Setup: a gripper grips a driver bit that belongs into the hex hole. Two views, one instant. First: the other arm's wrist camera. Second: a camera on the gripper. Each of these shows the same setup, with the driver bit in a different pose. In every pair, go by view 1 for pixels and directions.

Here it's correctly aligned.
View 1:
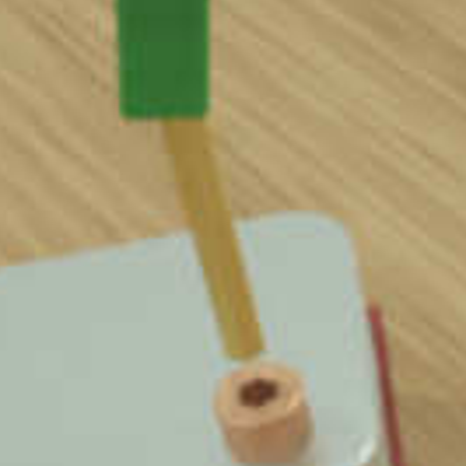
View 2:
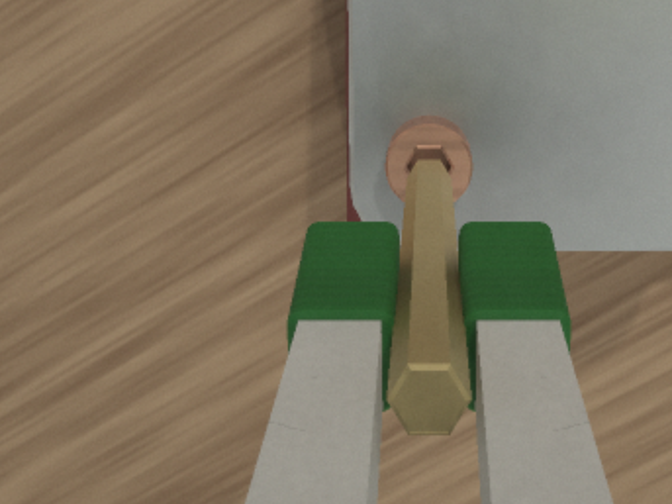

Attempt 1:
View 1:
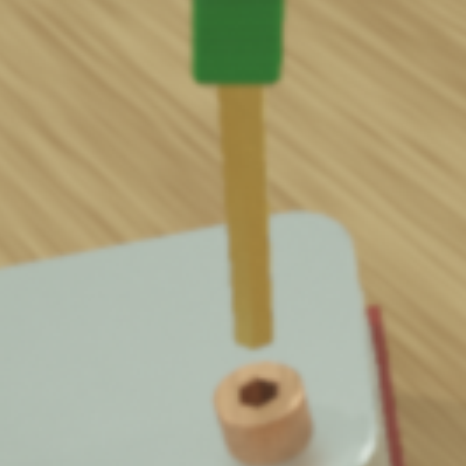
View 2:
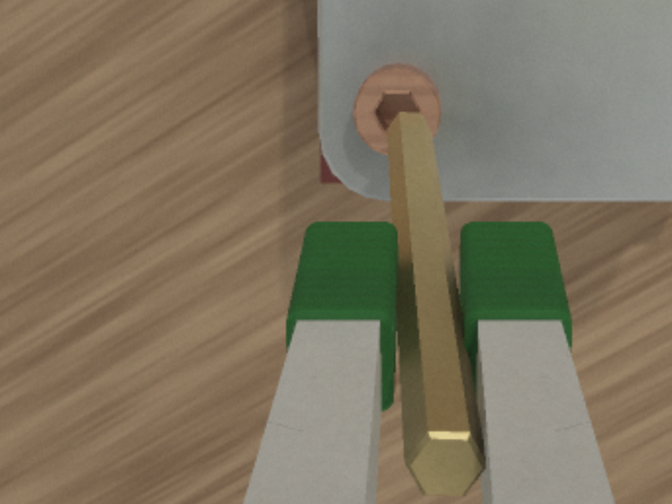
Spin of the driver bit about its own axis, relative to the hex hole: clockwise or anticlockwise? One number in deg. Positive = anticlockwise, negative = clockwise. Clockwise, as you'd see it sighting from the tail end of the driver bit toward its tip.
-4

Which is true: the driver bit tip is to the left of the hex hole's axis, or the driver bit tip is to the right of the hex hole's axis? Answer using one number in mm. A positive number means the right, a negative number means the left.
1.4
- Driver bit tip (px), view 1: (254, 338)

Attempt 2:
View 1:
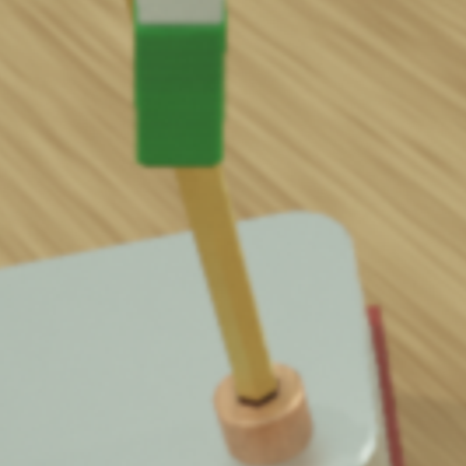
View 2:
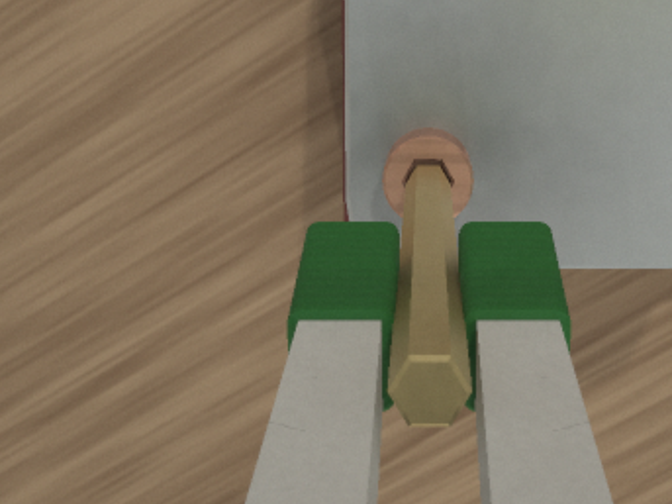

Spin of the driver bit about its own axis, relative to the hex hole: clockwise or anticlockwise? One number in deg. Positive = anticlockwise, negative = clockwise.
0

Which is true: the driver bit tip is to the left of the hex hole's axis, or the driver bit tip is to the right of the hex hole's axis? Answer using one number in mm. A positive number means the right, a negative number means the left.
0.2
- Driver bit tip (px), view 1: (257, 386)

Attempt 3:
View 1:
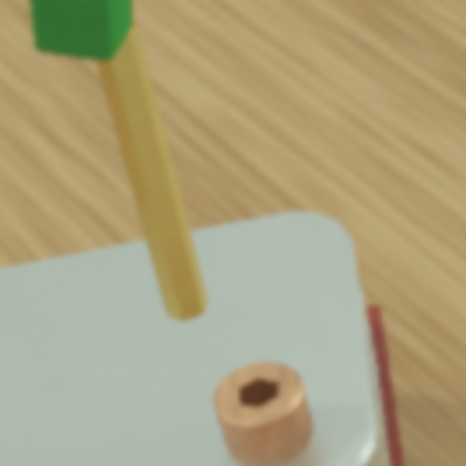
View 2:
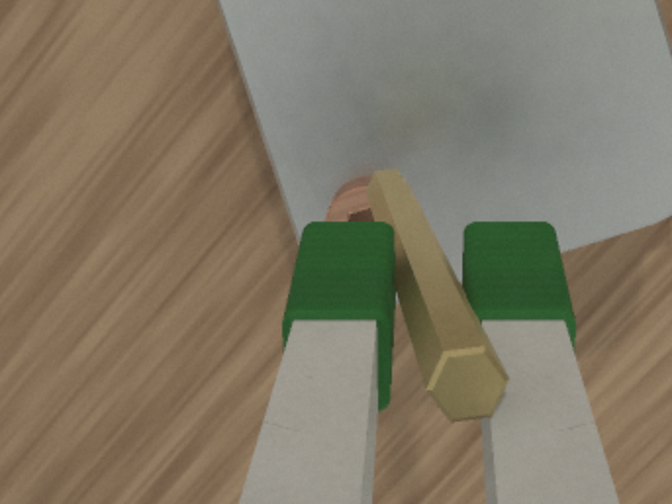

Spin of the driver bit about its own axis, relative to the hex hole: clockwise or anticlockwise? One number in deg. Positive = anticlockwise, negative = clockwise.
-12

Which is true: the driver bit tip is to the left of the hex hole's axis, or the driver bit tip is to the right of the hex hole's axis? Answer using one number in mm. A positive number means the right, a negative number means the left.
-5.8
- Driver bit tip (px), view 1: (188, 311)

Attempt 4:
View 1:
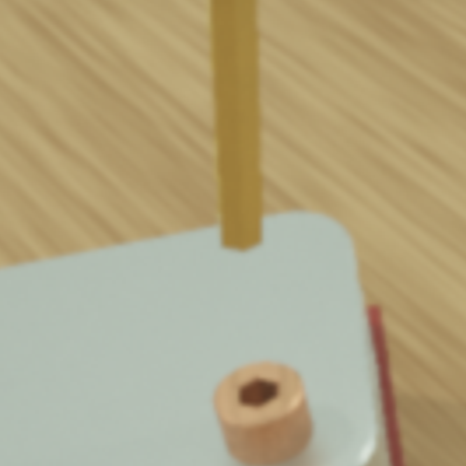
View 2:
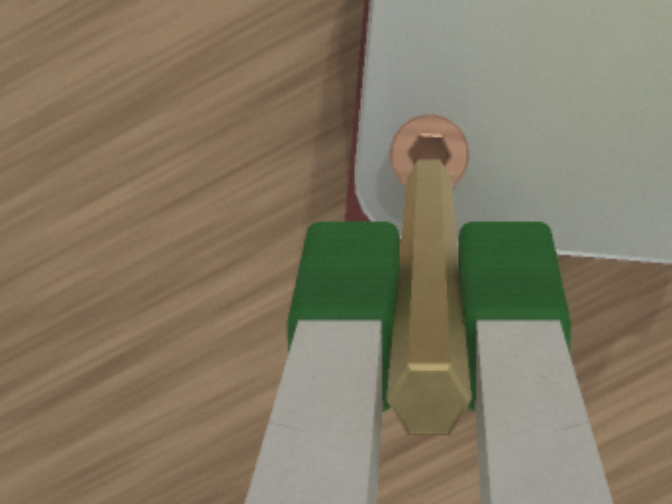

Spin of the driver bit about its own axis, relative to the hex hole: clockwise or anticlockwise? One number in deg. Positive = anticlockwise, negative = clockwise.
5

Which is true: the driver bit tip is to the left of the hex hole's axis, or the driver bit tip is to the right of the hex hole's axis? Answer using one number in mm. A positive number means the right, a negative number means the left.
2.9
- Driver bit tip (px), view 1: (241, 240)
